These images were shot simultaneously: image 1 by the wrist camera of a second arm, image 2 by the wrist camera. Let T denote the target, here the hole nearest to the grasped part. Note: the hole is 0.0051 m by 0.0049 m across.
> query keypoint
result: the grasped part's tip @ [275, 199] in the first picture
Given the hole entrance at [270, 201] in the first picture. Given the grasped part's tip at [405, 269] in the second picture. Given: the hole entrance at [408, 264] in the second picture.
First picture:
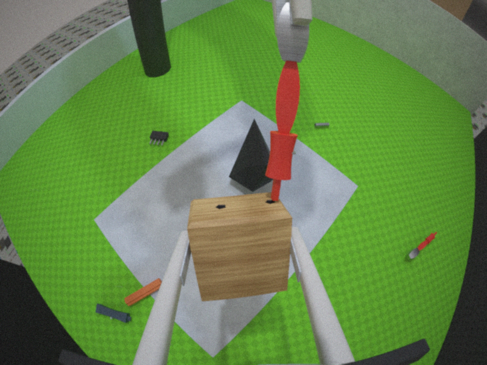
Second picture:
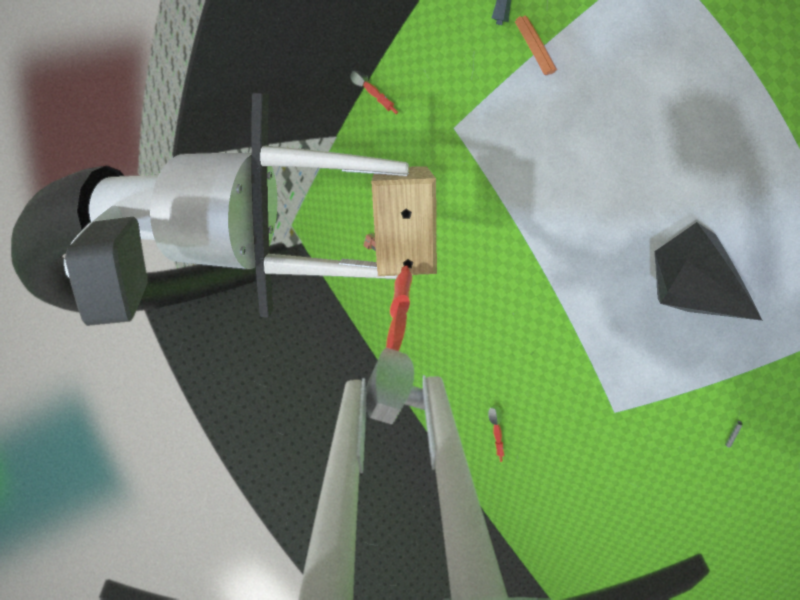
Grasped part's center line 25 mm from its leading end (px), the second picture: [401, 295]
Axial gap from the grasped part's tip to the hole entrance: 2.0 mm
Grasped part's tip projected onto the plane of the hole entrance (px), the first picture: [274, 202]
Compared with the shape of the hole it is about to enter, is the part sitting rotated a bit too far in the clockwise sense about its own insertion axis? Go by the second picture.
Yes
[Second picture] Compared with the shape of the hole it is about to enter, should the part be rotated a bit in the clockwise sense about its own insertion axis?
No
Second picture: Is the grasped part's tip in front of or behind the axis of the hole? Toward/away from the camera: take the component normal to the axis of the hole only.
Behind
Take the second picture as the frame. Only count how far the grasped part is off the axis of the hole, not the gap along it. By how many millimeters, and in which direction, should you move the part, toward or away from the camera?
1.9 mm toward the camera
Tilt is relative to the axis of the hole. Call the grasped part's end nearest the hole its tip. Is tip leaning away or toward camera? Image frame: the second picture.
toward
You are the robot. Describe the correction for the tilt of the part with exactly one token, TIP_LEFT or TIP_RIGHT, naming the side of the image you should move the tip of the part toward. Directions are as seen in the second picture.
TIP_LEFT
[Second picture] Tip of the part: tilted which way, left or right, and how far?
6° to the right
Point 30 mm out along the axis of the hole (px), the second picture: [411, 288]
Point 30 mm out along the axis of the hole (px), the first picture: [269, 144]
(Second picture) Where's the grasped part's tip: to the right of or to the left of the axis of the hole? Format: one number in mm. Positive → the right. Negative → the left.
-1.8
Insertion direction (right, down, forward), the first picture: [0.04, 0.94, 0.34]
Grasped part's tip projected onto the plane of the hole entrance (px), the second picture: [404, 268]
